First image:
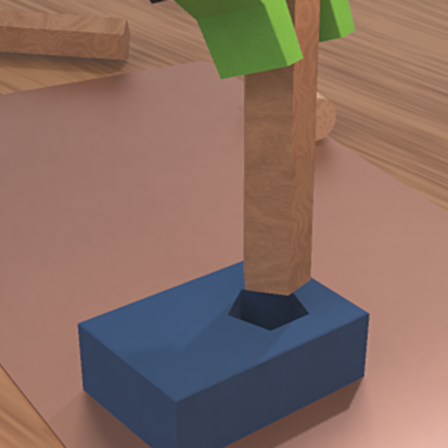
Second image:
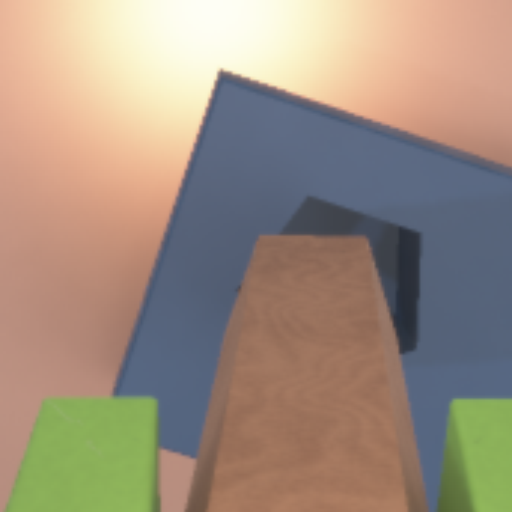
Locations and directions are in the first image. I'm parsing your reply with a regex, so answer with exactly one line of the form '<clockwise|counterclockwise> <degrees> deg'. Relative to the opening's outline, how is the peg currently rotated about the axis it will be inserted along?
counterclockwise 18 deg
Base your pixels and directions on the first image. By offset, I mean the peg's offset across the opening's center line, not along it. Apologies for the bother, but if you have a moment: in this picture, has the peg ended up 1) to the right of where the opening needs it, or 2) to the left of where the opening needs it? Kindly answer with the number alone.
1
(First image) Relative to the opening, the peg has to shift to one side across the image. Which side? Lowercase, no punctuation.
left
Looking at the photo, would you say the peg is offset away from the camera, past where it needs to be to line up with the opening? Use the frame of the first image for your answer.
Yes
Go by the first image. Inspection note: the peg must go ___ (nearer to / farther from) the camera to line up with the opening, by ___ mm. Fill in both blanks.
Nearer to, 4 mm
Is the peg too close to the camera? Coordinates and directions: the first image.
No.
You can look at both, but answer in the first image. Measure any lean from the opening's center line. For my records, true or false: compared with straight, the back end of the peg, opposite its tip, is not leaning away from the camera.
False
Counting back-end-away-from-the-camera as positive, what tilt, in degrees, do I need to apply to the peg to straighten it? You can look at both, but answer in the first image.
-5 degrees
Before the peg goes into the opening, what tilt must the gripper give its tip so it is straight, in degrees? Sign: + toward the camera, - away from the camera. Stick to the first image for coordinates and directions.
-5°
